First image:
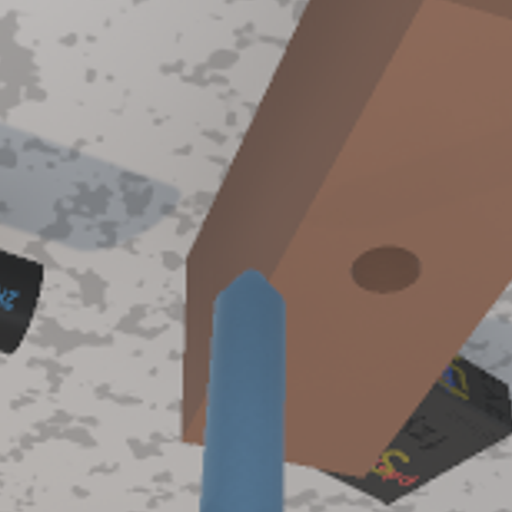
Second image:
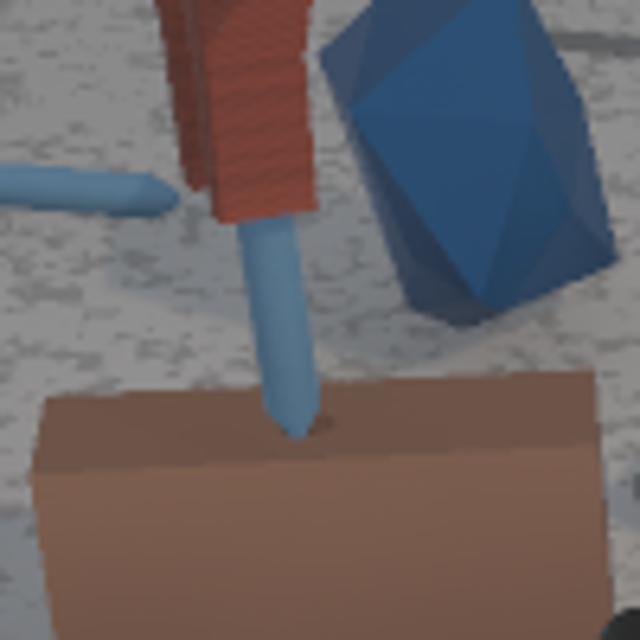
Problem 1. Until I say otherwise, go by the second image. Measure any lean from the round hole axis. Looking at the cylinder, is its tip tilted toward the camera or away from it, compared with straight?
away
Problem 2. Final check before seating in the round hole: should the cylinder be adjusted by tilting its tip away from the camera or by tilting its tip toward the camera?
It should be adjusted by tilting its tip 3° toward the camera.
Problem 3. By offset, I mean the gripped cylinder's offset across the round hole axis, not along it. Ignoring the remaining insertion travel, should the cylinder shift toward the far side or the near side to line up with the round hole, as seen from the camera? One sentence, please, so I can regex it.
It should shift toward the far side.
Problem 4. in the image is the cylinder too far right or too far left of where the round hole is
too far left
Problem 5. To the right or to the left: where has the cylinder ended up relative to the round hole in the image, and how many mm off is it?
To the left, 1.3 mm
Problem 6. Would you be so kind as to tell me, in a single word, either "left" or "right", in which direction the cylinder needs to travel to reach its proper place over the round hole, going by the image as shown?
right
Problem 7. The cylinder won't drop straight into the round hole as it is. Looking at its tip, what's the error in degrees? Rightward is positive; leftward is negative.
+2°
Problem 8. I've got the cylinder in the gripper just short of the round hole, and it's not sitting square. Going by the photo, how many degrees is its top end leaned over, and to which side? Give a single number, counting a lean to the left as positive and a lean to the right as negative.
2°
